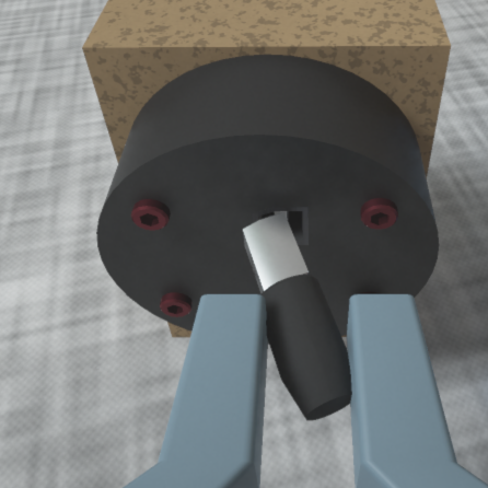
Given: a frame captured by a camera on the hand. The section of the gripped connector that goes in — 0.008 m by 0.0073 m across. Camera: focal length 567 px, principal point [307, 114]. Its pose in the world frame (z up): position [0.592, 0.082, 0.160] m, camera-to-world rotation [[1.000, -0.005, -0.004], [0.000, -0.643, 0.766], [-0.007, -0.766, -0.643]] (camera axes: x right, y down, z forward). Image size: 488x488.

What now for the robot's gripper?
Tilt the gripped connector's back end 22 degrees left and 7 degrees towards the camera, pivoting on its tip. Move the gripped connector 3 mm right and 3 mm away from the camera. Then push it straight in.
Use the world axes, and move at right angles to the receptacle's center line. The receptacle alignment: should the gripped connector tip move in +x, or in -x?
+x
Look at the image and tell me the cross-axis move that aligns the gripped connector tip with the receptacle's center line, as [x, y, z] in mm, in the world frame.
[2.8, 0.0, -2.8]
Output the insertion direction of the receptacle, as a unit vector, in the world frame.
[0.00, 1.00, 0.00]
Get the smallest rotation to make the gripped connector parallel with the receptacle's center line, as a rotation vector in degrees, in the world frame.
[-8, 0, -21]
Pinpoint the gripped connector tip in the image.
[263, 230]
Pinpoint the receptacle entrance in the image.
[280, 226]
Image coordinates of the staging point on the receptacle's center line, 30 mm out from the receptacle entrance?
[273, 397]
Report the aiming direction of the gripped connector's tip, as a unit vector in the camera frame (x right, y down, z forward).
[-0.36, -0.70, 0.62]
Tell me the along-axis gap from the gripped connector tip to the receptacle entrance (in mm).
3
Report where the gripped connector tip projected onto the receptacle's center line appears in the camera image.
[280, 240]
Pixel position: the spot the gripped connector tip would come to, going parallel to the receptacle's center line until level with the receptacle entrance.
[264, 216]
